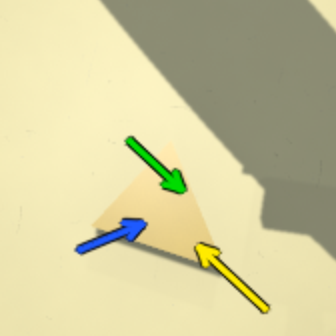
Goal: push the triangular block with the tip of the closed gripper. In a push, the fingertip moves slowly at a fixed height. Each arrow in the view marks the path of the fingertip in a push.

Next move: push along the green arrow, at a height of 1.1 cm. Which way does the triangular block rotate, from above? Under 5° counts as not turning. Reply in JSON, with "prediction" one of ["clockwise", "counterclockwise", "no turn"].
{"prediction": "clockwise"}
